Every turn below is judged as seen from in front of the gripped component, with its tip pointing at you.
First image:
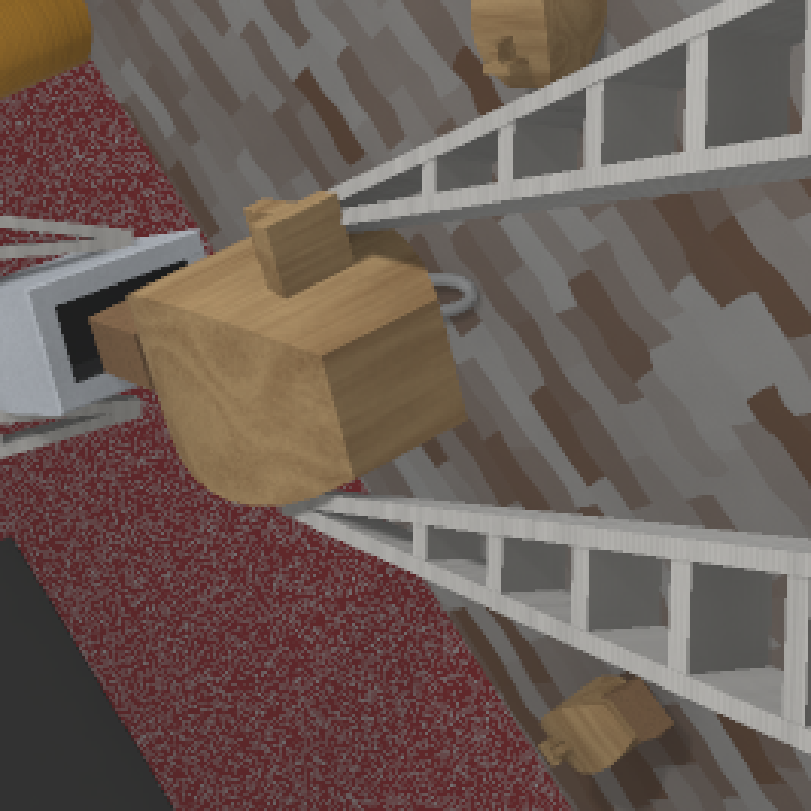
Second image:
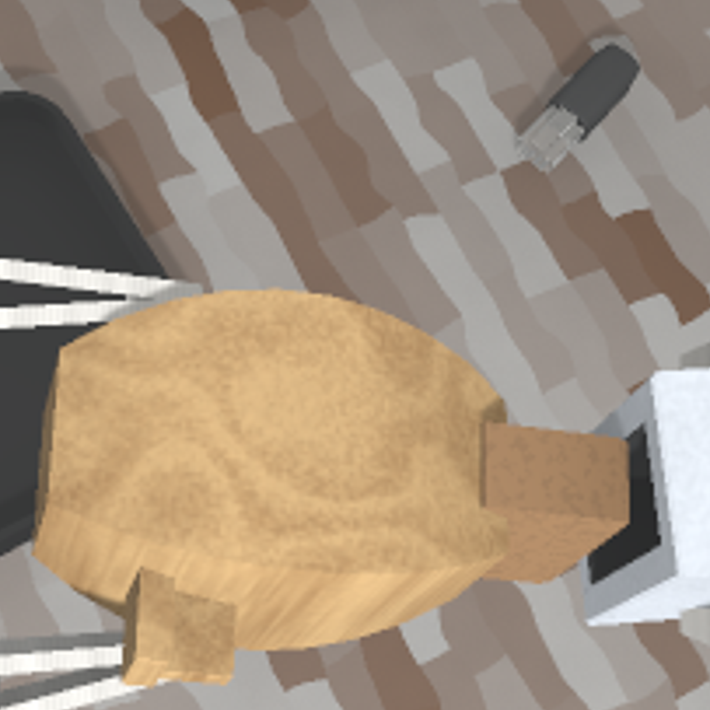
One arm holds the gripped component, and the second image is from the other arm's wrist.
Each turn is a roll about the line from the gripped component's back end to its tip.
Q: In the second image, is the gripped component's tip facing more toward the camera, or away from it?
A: away
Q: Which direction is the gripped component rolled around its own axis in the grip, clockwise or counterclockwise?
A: clockwise
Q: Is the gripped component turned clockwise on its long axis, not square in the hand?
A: yes
